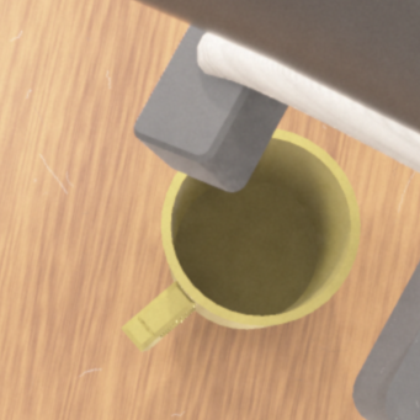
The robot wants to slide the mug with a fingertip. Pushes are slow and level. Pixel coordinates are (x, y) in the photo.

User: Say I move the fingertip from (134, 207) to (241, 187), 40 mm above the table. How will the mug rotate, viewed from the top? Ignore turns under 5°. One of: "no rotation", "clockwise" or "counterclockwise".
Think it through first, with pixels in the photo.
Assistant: In the photo, it goes mostly right.
The center of mass is at (240, 251).
The push's line passes above the center of mass.
Pushing right, above the center of mass, turns it clockwise.
Answer: clockwise
